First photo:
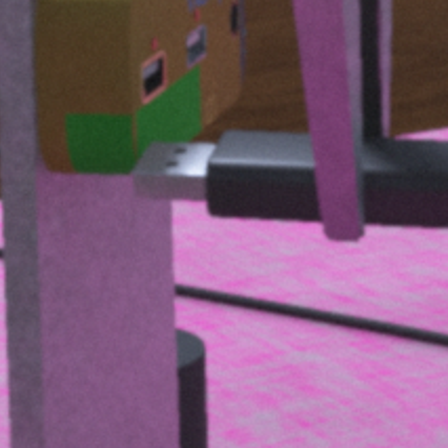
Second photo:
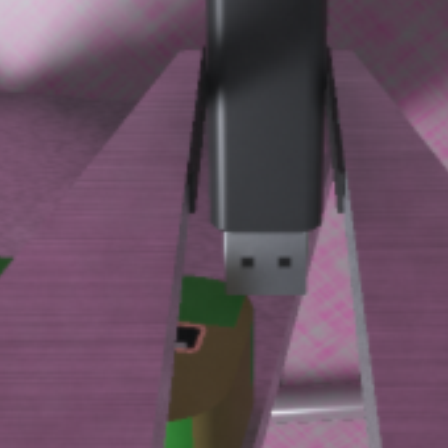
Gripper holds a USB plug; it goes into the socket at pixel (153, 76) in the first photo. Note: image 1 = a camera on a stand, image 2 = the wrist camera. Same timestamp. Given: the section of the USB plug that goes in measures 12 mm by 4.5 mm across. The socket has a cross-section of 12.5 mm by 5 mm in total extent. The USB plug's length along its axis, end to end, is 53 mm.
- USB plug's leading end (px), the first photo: x=141, y=169
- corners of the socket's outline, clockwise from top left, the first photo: x=142, y=68, x=163, y=53, x=164, y=84, x=143, y=100
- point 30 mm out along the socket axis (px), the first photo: x=337, y=80
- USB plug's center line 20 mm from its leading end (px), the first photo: x=267, y=175
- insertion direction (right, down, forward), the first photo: [-0.97, 0.01, 0.24]
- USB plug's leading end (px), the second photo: x=266, y=287
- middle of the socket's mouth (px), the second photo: x=154, y=334
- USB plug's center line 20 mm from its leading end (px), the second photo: x=266, y=167
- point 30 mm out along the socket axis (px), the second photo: x=145, y=147
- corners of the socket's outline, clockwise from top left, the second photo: x=117, y=319, x=201, y=328, x=193, y=350, x=106, y=340
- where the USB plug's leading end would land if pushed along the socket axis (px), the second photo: x=266, y=295
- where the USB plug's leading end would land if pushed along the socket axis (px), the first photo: x=132, y=169
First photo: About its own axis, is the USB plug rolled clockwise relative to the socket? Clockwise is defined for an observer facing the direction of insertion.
no
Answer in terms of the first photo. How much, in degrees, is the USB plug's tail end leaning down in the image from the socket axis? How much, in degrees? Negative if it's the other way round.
+1
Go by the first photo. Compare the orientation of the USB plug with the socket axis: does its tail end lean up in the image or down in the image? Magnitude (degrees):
1° down
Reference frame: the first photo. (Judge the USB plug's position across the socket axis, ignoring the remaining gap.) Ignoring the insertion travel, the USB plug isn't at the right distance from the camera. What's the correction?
Move it farther from the camera.
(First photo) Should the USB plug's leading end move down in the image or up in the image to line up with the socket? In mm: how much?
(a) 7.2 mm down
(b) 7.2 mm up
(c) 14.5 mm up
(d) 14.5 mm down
c
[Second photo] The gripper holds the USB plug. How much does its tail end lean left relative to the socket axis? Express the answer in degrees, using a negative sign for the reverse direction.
0
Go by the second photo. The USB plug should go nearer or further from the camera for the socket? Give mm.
Nearer, 8.3 mm.
